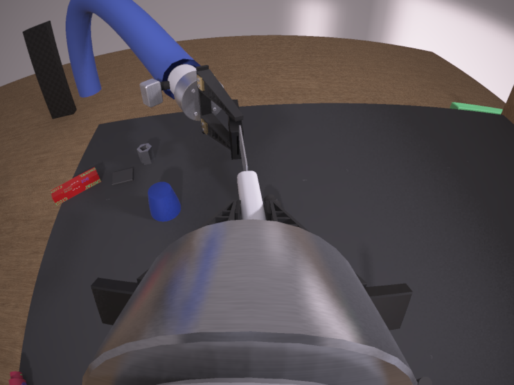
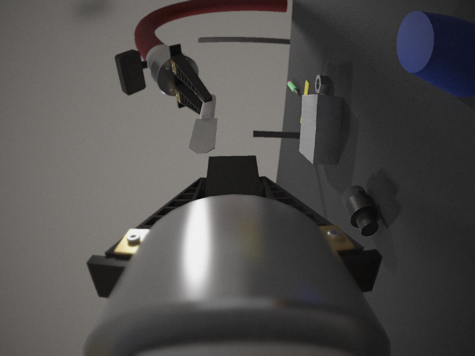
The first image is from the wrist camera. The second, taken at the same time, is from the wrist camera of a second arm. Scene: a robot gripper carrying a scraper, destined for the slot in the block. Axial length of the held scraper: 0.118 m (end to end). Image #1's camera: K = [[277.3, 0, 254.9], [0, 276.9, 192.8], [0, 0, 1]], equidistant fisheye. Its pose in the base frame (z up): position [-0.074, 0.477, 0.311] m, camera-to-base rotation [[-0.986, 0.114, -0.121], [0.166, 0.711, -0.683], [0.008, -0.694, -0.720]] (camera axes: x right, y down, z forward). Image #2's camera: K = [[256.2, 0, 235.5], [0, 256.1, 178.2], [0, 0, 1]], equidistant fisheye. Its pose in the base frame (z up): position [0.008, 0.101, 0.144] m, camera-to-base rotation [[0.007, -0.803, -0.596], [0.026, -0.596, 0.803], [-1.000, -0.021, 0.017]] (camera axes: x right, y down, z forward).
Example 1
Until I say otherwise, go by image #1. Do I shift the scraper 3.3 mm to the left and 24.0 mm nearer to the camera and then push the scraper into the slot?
No. That move goes the wrong way. Shift the scraper 3.3 mm to the left and 24.0 mm further from the camera. Then guide it straight in.

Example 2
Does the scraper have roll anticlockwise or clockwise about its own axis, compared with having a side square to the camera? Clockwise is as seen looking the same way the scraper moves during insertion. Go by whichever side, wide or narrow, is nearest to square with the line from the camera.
clockwise

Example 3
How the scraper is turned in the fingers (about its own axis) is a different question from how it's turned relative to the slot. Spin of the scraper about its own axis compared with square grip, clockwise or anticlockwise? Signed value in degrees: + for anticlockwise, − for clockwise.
0
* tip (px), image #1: (239,131)
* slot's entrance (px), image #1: (237,145)
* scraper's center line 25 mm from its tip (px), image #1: (241,147)
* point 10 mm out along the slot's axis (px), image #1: (238,151)
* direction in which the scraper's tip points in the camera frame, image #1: [-0.13, -0.68, 0.72]
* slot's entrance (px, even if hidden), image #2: (231,162)
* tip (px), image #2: (200,153)
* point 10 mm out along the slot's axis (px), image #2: (231,155)
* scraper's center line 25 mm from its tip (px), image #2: (203,137)
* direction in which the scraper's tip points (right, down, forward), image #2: [0.02, 0.63, -0.78]
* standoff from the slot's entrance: 14.5 mm
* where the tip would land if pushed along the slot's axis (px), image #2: (199,164)
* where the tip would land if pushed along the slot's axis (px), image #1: (238,123)
